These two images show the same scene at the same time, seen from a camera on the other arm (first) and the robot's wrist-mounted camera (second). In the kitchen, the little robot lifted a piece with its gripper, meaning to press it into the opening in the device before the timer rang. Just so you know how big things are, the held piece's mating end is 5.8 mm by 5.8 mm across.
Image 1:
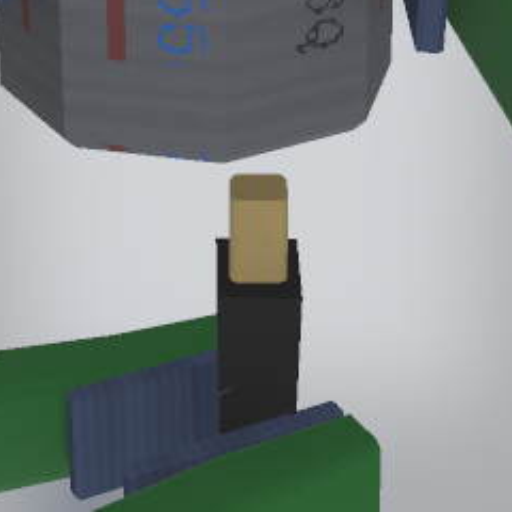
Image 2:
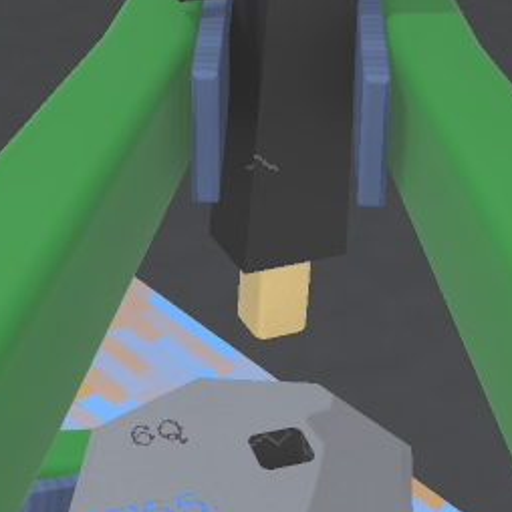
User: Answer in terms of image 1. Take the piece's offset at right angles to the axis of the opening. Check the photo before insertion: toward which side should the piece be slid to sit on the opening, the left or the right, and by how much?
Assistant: The left, 3.9 mm
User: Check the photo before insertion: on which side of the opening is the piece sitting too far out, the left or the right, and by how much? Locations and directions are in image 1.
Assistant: The right, 3.9 mm
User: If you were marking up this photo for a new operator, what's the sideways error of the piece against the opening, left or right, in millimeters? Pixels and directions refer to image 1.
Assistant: Right, 3.9 mm
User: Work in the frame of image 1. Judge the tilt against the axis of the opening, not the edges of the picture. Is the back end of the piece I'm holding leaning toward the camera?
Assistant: No.
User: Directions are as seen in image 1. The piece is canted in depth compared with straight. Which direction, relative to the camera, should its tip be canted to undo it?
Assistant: Away from the camera
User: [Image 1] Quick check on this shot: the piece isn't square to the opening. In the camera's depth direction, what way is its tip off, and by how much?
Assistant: Toward the camera, 3°
